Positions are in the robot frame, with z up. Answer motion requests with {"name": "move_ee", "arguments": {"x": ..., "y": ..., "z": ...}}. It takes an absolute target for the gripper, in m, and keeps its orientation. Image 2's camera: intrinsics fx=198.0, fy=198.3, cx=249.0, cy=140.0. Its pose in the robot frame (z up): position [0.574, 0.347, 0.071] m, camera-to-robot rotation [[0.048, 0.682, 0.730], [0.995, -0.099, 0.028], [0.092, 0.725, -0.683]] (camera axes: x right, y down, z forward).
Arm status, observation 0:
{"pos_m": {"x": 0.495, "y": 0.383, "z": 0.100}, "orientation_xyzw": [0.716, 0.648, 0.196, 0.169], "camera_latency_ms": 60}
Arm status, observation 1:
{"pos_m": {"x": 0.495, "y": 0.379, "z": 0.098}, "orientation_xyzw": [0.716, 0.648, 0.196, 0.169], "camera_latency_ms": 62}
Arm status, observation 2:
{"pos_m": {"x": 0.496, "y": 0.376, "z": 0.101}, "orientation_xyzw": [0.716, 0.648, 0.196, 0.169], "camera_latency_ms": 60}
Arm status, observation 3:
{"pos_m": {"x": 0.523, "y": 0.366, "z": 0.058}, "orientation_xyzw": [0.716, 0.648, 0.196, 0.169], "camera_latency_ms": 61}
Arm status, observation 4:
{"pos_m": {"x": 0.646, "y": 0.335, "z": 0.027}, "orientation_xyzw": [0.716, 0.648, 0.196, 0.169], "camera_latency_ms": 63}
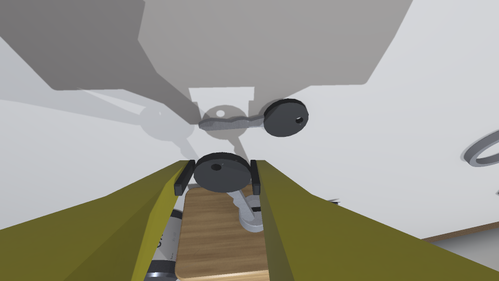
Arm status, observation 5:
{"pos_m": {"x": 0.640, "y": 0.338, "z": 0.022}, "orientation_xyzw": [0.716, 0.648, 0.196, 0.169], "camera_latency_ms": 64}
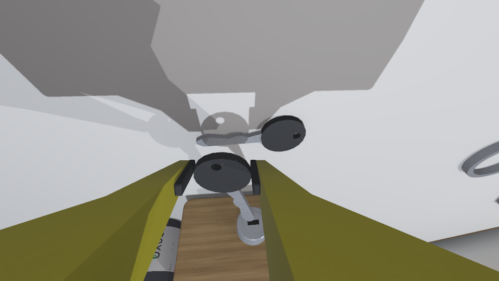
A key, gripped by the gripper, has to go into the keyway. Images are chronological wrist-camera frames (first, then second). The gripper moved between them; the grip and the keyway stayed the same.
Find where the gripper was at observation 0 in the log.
{"x": 0.495, "y": 0.383, "z": 0.100}
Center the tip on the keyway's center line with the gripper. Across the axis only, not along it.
{"name": "move_ee", "arguments": {"x": 0.640, "y": 0.340, "z": 0.020}}
